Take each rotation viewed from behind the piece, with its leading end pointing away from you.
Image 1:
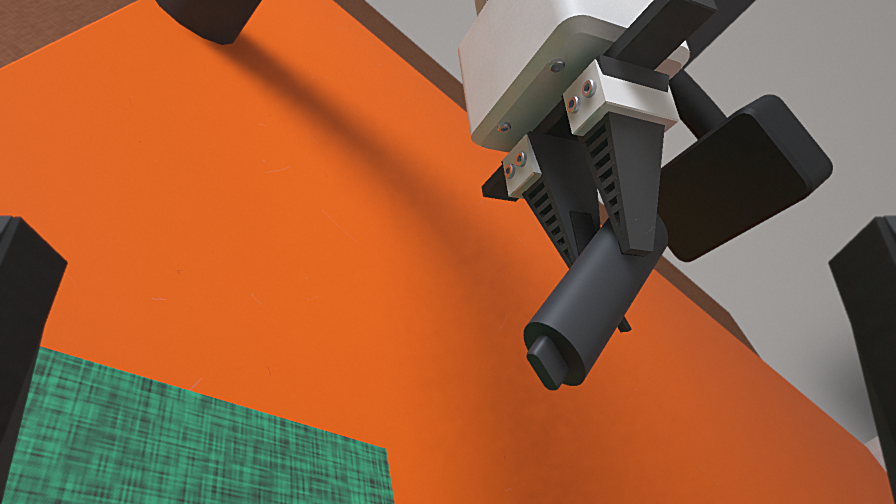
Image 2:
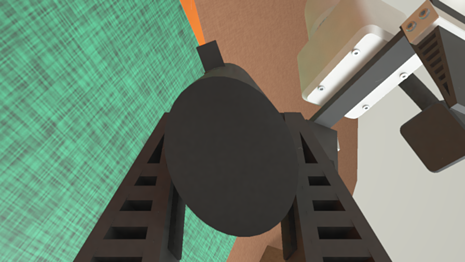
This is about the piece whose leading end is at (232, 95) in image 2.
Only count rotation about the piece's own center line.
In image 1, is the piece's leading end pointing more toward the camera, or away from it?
toward
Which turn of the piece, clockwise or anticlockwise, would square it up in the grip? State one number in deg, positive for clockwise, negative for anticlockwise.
+20
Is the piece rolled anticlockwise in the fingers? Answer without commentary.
yes
